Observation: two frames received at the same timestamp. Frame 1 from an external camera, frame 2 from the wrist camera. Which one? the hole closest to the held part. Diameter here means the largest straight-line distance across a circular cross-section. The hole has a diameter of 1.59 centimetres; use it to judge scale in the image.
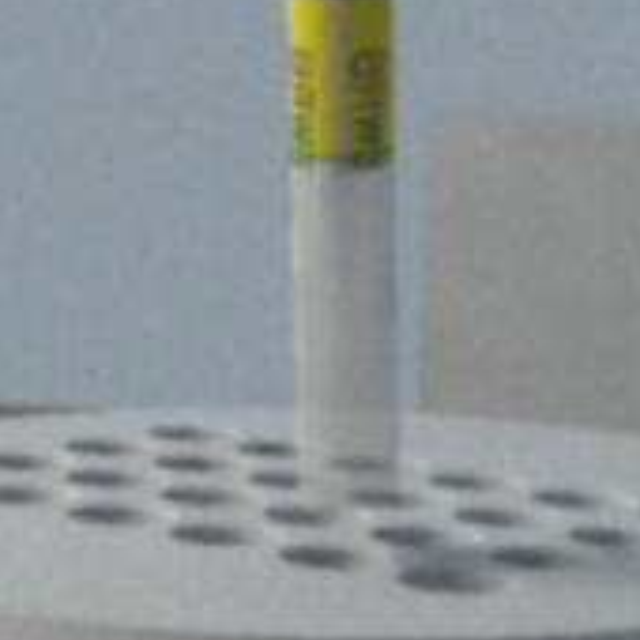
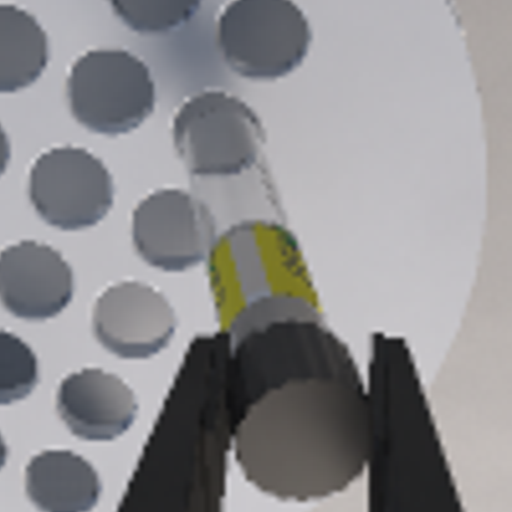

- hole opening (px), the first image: (339, 556)
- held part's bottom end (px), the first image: (349, 495)
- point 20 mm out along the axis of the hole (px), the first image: (343, 415)
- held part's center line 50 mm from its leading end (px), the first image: (343, 149)
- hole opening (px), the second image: (215, 134)
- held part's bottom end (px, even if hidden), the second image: (219, 144)
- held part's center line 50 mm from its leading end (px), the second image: (255, 268)
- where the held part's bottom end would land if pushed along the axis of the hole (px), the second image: (223, 126)
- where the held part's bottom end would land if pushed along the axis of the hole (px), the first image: (347, 559)
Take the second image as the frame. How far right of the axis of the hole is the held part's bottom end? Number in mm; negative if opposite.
1
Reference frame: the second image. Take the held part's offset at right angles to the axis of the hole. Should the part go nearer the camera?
No
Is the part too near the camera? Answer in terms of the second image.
Yes
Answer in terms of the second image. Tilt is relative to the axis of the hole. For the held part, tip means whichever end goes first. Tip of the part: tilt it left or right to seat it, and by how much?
Right by 10°
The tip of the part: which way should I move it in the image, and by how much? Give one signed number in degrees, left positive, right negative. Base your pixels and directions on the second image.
-10°
